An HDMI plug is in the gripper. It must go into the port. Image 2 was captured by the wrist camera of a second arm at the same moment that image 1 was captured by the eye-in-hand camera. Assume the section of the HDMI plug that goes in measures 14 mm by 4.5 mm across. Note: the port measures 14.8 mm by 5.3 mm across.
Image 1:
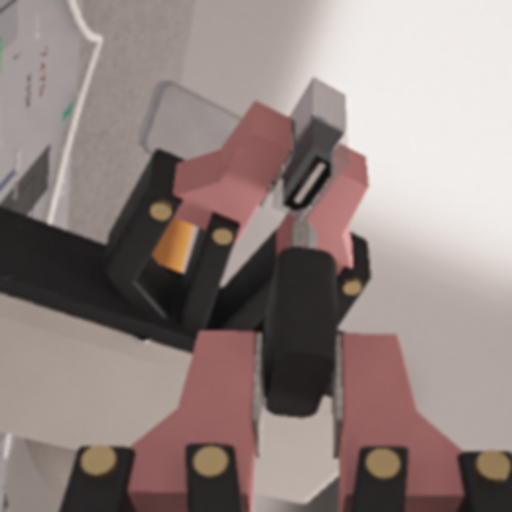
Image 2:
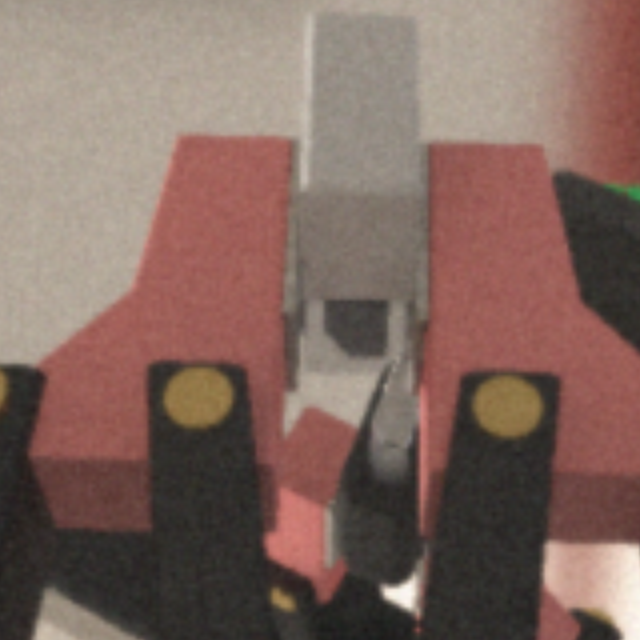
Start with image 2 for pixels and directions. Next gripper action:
Turn the HDMI plug 19 degrees clockwise, as seen from its back end. Shift the HDMI plug 5 mm left and 7 mm closer to the camera. Then guide it straight in.
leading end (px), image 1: [299, 250]
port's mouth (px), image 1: [309, 186]
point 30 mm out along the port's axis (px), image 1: [308, 292]
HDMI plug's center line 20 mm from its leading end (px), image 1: [298, 336]
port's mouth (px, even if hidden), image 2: [355, 286]
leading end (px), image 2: [406, 389]
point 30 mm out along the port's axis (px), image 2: [351, 454]
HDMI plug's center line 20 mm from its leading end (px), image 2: [399, 479]
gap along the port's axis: 28 mm
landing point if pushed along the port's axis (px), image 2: [421, 225]
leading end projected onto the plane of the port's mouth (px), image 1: [301, 149]
